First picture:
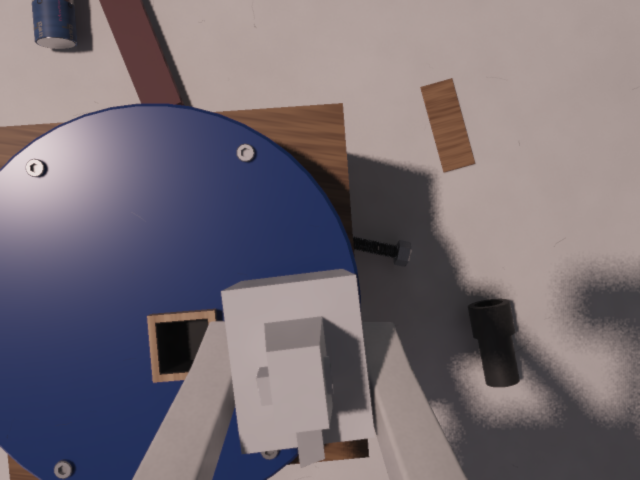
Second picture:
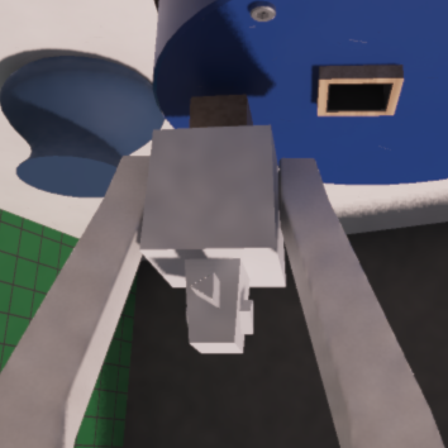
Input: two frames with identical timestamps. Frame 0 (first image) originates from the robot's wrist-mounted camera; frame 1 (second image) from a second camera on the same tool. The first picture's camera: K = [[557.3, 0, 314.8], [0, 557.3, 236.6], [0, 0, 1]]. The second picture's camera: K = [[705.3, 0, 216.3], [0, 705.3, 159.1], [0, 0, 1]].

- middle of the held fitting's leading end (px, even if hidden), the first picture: (299, 326)
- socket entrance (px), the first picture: (183, 346)
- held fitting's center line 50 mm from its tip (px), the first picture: (298, 374)
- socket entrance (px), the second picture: (358, 98)
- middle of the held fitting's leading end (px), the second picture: (222, 108)
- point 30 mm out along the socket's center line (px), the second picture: (362, 212)
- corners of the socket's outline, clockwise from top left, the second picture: (329, 84), (391, 83), (384, 111), (327, 111)
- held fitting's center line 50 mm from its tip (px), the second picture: (218, 300)
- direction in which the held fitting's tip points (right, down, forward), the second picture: [0.02, -0.92, 0.39]
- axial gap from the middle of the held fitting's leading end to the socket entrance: 1 mm
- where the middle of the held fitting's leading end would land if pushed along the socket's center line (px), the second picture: (222, 105)
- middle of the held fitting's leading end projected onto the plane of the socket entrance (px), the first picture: (299, 326)
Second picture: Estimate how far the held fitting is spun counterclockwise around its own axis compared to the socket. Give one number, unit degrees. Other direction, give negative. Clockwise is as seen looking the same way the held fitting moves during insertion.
2
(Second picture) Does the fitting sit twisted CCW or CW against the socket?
It sits twisted 2° CCW.
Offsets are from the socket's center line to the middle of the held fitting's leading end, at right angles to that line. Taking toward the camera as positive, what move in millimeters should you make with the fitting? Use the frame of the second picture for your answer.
3 mm
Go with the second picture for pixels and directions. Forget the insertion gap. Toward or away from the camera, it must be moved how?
Toward the camera
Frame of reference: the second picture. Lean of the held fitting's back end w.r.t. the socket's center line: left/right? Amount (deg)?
right, 1°
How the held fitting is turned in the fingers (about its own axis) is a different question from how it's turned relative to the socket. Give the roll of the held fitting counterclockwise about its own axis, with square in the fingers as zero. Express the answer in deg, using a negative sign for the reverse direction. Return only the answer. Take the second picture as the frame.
7
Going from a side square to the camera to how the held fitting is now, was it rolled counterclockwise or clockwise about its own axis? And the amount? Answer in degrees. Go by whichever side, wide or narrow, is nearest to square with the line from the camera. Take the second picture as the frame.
counterclockwise, 9°
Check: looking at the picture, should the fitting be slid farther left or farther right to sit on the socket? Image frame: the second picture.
Farther right
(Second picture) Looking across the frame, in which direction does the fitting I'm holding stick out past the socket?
To the left.
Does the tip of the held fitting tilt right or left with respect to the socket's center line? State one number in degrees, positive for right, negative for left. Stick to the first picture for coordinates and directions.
1
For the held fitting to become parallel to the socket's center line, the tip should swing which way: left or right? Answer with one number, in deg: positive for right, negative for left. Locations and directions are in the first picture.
-1
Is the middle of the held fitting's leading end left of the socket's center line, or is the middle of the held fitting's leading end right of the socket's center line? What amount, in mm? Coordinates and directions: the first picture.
right, 34 mm
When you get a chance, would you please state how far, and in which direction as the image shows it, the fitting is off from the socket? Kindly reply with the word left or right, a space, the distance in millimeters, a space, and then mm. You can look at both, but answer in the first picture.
right 34 mm
